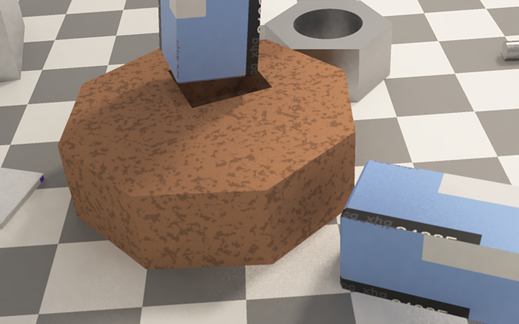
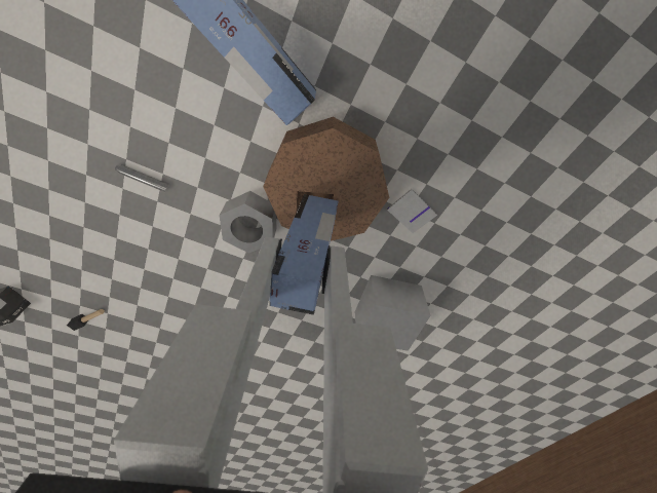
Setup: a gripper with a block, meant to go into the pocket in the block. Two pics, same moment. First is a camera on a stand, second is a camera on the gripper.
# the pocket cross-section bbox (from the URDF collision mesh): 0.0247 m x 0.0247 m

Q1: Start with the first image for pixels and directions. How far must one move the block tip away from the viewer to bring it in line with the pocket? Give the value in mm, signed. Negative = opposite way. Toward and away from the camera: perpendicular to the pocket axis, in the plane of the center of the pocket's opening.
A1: 3
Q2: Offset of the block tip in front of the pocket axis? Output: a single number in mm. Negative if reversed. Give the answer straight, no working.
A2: 3
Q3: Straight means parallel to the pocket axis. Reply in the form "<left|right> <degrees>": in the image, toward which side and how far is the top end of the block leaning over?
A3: right 6.7
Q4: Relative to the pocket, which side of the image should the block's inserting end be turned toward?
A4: Right
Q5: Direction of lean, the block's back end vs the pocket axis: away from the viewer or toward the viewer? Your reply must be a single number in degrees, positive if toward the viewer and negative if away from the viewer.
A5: -1.3
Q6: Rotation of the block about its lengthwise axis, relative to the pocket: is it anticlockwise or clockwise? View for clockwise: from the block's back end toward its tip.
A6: Clockwise
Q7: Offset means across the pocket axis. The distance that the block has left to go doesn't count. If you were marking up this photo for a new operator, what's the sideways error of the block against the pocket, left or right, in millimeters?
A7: Left, 3 mm
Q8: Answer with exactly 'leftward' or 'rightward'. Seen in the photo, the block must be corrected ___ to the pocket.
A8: rightward
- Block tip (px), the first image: [207, 62]
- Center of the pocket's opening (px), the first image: [218, 78]
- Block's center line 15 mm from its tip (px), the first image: [207, 14]
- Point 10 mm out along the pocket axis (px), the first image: [215, 48]
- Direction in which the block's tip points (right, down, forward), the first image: [-0.05, 0.83, 0.56]
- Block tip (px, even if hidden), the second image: [319, 211]
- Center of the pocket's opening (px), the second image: [314, 208]
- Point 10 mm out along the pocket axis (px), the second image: [313, 215]
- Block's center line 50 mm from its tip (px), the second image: [305, 255]
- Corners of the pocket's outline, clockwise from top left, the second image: [297, 191], [333, 194], [330, 224], [295, 221]
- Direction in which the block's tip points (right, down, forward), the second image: [0.13, -0.57, 0.81]
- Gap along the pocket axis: 7 mm
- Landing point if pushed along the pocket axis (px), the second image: [319, 206]
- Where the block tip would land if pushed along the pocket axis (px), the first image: [209, 84]
